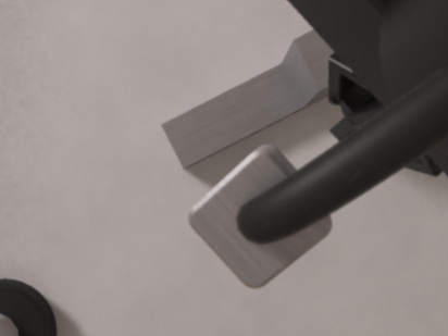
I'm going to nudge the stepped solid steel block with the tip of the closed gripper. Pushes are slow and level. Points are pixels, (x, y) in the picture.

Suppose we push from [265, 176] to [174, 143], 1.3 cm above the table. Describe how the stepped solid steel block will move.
It slides, and turns clockwise by about 15° (seen from above).
